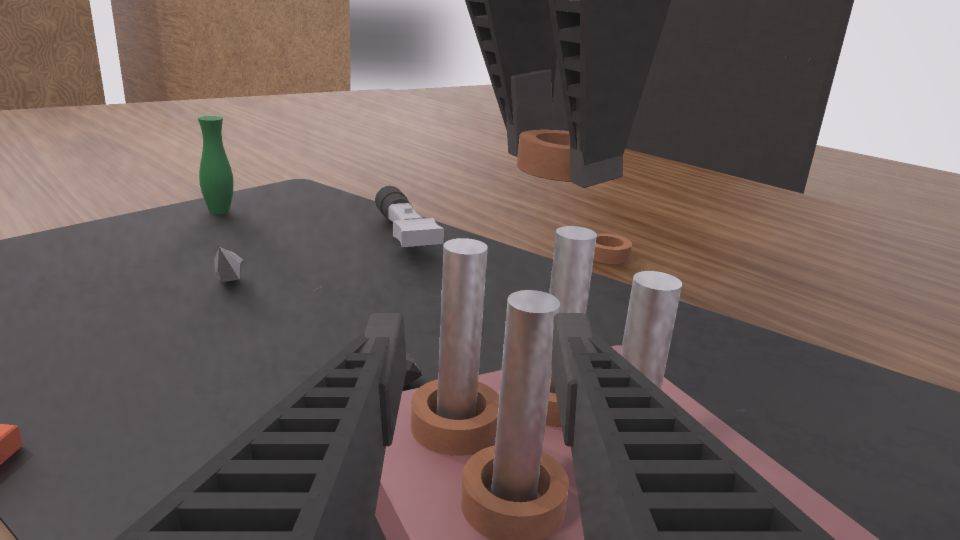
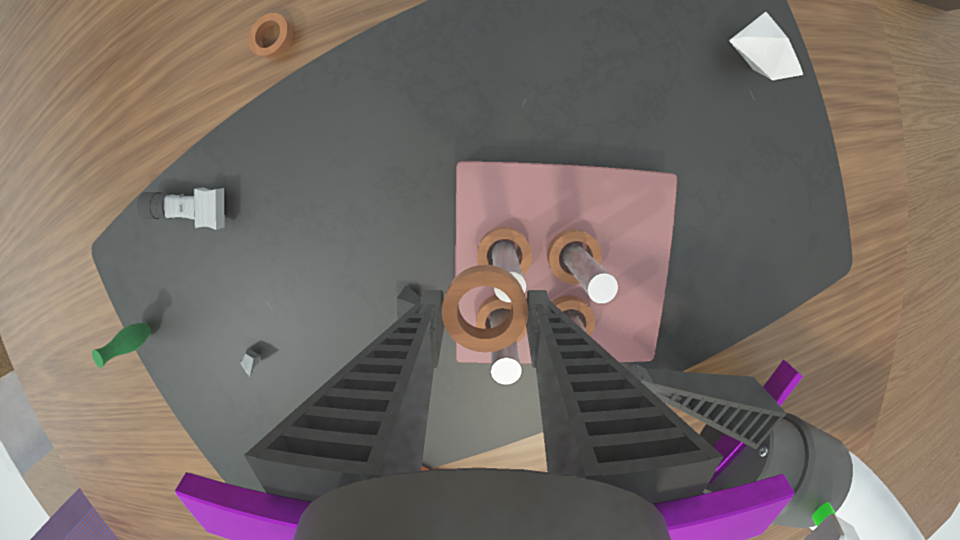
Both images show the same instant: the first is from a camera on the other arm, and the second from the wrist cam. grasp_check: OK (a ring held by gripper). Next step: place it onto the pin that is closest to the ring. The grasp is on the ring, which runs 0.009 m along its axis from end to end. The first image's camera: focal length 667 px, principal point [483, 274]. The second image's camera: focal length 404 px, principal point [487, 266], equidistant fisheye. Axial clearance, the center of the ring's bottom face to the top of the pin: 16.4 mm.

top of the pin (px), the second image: [510, 287]
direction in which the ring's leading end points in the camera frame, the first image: [-0.08, 0.92, 0.39]
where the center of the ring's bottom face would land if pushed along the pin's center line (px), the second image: [485, 289]
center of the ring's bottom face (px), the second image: [485, 304]
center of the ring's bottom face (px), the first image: [562, 170]
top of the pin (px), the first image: [576, 232]
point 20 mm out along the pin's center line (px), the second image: [513, 305]
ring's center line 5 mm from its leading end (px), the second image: [485, 309]
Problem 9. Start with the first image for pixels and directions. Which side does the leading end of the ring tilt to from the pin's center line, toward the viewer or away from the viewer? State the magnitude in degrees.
toward, 0.7°
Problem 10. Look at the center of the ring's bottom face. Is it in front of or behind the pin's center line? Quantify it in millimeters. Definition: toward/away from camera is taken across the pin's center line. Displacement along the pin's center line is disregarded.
behind, 6.9 mm
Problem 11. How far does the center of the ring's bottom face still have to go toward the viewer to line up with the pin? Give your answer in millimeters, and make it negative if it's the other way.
6.9
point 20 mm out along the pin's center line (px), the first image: [584, 165]
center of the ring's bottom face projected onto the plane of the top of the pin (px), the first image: [556, 223]
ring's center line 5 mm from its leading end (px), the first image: [564, 153]
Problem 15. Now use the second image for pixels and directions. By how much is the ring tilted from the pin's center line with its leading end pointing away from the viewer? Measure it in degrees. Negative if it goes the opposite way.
1.2
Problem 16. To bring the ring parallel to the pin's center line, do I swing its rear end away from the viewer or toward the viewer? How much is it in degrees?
away, 1.2°
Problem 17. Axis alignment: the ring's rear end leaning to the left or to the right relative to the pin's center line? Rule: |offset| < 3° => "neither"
neither
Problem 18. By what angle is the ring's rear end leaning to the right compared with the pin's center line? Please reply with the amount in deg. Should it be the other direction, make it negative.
0.2
